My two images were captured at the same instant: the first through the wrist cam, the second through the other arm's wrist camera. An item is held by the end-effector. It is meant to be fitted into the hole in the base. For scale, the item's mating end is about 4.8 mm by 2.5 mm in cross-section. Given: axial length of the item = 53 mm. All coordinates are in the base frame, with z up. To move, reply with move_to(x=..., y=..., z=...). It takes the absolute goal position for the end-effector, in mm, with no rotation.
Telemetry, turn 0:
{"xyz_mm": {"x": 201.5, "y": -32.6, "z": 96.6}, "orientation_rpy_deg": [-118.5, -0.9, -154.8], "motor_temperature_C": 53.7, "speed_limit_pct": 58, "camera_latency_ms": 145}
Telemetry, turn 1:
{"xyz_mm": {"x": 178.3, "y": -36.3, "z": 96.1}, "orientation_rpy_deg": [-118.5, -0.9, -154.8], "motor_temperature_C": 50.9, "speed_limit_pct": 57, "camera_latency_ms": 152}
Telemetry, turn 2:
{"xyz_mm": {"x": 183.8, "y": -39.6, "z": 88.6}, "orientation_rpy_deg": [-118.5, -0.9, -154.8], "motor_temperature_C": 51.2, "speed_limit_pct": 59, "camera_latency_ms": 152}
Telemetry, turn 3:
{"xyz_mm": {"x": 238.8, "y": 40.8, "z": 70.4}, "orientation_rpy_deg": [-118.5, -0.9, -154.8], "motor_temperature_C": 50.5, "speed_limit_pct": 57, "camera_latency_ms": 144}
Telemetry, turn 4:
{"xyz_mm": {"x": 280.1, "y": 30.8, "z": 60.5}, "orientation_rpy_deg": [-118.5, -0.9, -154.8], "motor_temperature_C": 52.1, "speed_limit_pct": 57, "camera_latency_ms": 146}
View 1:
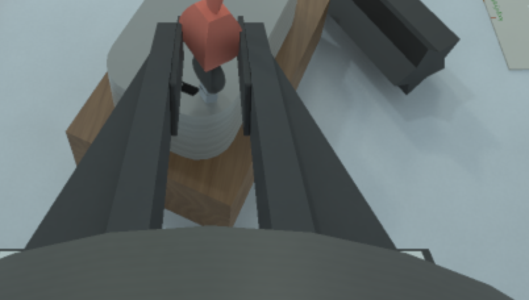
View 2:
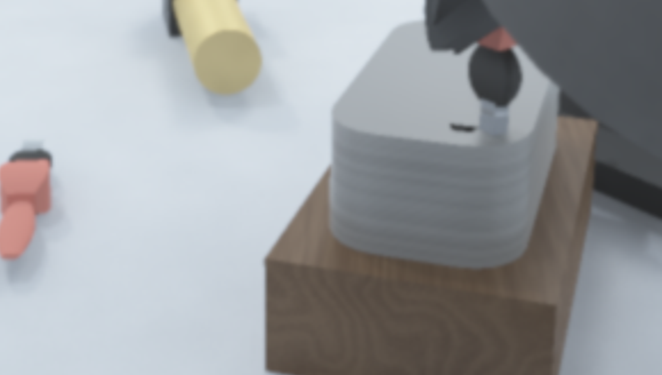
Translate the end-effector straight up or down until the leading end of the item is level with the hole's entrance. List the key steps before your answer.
Now at {"x": 280.1, "y": 30.8, "z": 60.5}
Move by {"x": 0.0, "y": 0.0, "z": -0.2}
x: 280.1 + 0.0 = 280.1
y: 30.8 + 0.0 = 30.8
z: 60.5 - 0.2 = 60.3
=> move_to(x=280.1, y=30.8, z=60.3)
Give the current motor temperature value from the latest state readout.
52.1 C
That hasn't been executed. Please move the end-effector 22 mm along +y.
move_to(x=280.1, y=52.8, z=60.5)
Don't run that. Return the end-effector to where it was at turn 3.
move_to(x=238.8, y=40.8, z=70.4)
